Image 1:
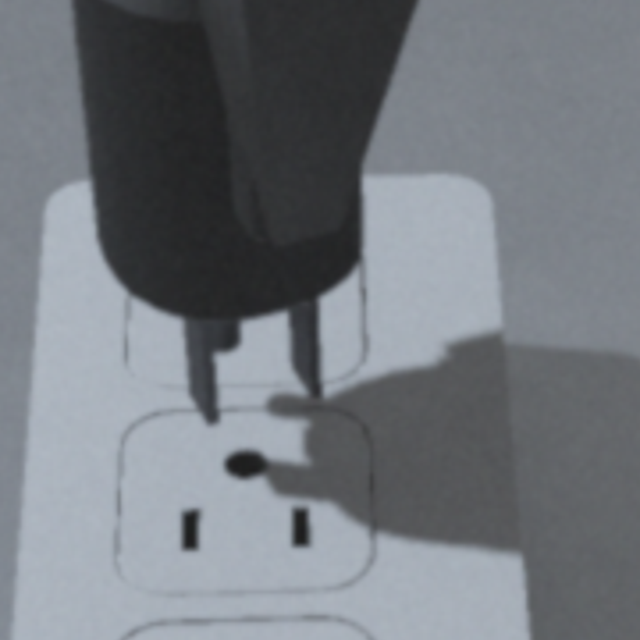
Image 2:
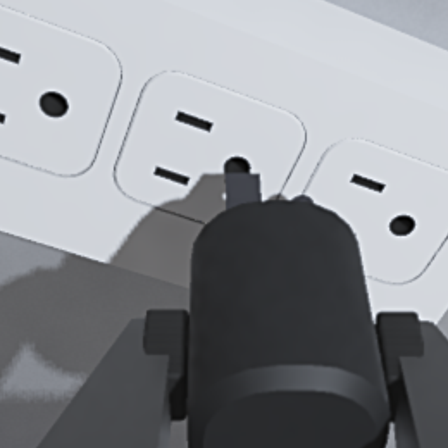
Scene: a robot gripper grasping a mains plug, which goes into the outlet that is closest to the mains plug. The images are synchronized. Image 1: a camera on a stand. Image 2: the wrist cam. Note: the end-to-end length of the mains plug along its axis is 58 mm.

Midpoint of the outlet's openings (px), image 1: [245, 498]
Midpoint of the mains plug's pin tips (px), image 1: [240, 372]
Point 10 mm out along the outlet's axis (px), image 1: [241, 433]
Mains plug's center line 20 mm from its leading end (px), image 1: [230, 231]
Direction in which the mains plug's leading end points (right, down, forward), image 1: [-0.04, 0.69, 0.72]
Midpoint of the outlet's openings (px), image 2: [208, 158]
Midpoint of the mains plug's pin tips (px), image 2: [269, 203]
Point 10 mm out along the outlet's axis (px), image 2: [206, 188]
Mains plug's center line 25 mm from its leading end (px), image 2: [276, 292]
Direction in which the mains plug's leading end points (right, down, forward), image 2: [-0.03, -0.70, 0.71]
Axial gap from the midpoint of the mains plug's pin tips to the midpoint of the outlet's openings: 8.5 mm
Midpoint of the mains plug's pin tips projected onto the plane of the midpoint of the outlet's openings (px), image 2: [269, 178]
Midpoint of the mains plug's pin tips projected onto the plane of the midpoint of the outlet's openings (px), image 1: [244, 427]
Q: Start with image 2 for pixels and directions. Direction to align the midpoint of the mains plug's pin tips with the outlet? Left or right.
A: Left
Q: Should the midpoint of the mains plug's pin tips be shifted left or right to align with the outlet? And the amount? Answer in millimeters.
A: 11.7 mm left
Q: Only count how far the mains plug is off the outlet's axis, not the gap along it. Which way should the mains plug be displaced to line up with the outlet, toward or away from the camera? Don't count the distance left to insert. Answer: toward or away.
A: toward
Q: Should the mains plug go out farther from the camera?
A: No
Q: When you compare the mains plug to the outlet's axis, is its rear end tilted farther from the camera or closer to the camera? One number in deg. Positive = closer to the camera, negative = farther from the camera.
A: -1
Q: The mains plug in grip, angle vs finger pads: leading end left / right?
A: Left
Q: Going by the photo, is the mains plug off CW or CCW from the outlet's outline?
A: It's off 21° CCW.
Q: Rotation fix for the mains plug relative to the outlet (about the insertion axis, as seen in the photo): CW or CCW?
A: CW
